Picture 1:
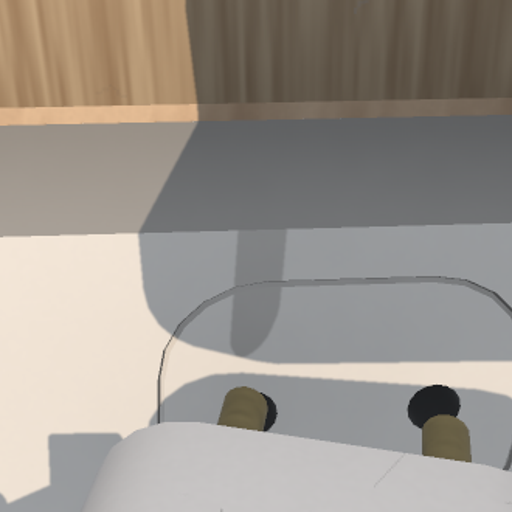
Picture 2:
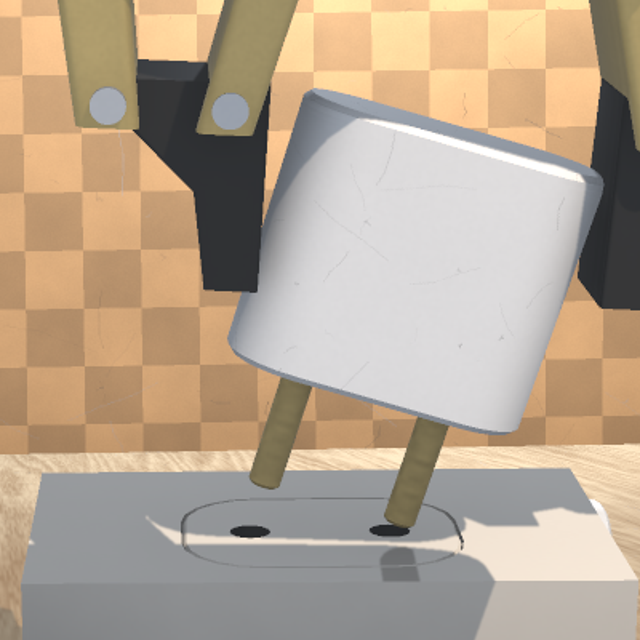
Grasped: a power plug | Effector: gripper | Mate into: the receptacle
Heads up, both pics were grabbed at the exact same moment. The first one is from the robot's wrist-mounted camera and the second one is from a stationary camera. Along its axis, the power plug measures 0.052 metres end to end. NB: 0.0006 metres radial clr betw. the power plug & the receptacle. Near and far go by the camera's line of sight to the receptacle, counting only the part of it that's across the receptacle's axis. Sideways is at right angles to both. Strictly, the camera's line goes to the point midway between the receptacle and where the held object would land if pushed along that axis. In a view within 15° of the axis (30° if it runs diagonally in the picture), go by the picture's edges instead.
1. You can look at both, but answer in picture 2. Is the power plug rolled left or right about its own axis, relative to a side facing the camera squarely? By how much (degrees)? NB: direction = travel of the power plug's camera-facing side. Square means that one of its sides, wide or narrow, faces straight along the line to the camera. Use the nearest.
Right, 9°
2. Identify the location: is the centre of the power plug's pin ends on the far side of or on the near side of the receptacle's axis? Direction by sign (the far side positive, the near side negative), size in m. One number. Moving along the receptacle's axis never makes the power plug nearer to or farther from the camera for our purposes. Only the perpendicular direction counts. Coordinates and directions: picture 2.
-0.0028
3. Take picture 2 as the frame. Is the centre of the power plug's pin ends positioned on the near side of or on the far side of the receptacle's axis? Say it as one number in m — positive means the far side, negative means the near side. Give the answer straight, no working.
-0.0028
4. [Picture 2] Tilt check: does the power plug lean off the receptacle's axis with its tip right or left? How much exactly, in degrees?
Left, 17°
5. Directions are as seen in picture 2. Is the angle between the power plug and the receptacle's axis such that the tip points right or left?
Left
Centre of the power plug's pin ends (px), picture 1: [343, 416]
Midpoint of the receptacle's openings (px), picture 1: [342, 411]
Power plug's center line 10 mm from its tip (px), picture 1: [336, 485]
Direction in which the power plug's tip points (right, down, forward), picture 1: [0.23, -0.32, 0.92]
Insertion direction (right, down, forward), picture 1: [-0.06, -0.32, 0.94]
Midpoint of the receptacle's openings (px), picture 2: [319, 531]
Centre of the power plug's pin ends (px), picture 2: [330, 503]
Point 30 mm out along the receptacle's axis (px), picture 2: [321, 317]
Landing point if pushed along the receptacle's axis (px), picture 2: [330, 537]
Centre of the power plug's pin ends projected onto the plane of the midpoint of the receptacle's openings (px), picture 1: [332, 387]
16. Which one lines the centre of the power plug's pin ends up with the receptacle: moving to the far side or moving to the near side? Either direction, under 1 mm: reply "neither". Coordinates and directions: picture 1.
Far side
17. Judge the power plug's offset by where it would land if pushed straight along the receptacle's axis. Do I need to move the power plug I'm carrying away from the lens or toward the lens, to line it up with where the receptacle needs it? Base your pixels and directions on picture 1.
I need to move it away from the lens.
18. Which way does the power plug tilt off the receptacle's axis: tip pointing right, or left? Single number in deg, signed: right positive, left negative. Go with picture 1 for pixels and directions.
16
